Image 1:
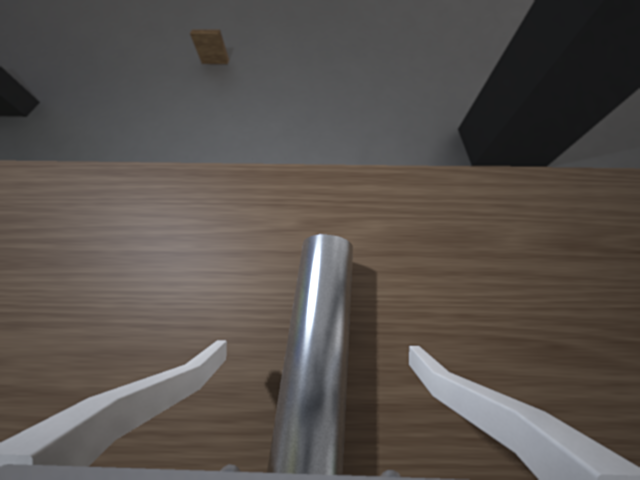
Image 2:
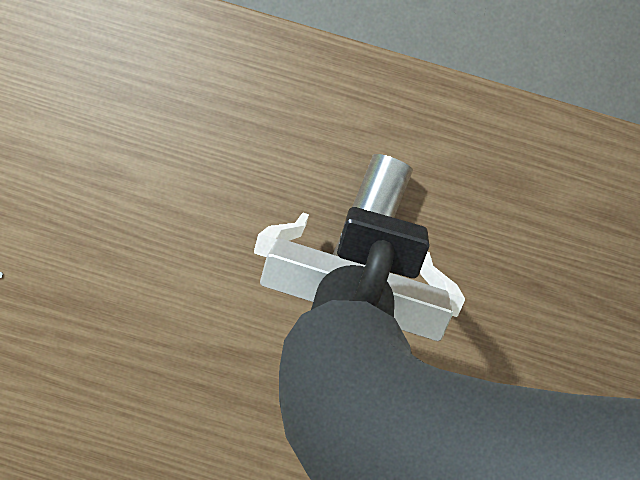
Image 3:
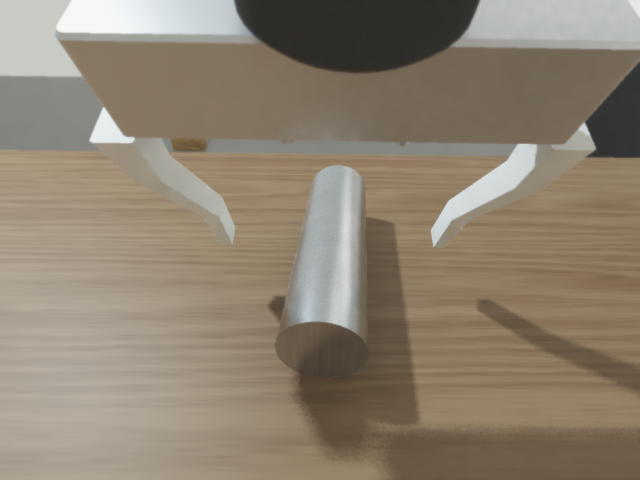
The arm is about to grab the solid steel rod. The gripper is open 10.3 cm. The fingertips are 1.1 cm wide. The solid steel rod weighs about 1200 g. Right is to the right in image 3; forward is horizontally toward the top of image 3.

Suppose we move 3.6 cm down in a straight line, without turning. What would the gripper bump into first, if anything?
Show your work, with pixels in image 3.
Path of the gripper's tip: (333, 236) to (330, 286)
Height above the table: 3.3 cm to -0.3 cm
After 3.2 cm, a finger hits the table at (231, 287).
Answer: The table
